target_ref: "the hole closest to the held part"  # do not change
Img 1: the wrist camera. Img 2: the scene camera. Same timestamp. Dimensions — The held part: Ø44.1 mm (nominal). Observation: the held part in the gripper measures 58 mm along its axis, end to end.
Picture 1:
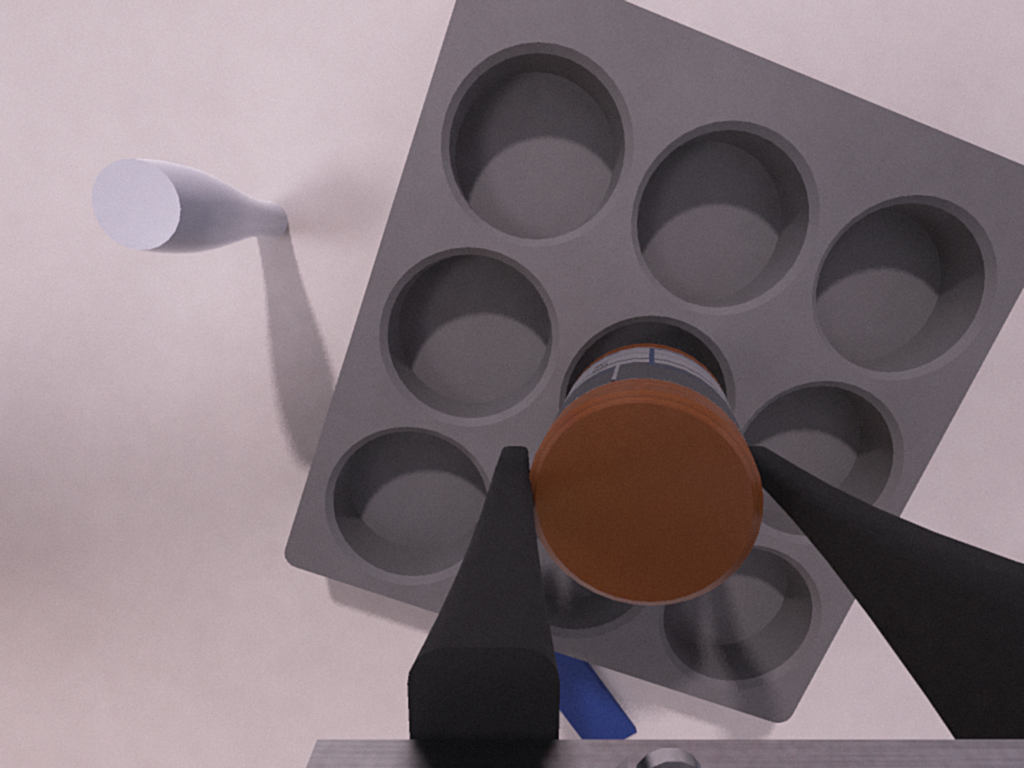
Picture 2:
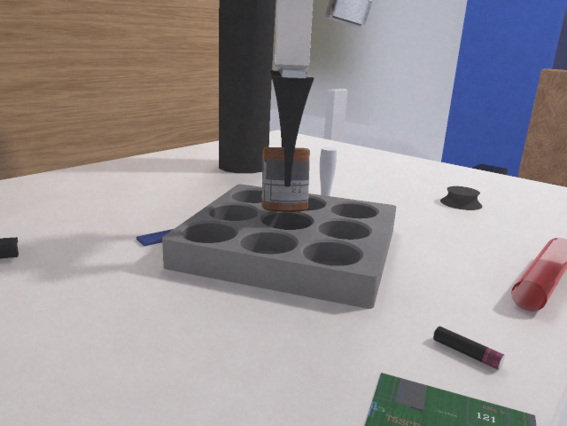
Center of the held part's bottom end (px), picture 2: x=284, y=209
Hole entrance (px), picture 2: x=287, y=219
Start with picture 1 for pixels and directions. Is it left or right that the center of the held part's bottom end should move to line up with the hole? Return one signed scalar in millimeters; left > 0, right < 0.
-3
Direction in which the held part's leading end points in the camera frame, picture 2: [-0.03, 0.99, 0.14]
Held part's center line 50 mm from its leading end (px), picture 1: x=641, y=489
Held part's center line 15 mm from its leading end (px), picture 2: x=285, y=193
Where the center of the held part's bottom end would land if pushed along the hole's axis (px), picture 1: x=638, y=411
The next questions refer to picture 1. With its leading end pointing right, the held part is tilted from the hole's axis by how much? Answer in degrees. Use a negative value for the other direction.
13
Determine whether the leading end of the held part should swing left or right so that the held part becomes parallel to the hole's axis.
Left
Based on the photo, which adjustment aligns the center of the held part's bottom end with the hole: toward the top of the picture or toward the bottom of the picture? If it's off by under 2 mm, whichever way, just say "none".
Up
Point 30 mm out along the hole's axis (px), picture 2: x=288, y=189
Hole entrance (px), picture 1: x=647, y=403
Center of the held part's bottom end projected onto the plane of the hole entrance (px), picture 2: x=284, y=218
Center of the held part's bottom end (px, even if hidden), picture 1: x=645, y=420
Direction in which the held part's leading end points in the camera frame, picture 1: [0.22, -0.22, 0.95]
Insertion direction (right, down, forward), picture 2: [-0.04, 0.94, 0.35]
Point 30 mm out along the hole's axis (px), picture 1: x=673, y=434
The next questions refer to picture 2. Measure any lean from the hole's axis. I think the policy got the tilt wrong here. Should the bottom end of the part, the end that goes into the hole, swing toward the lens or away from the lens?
away
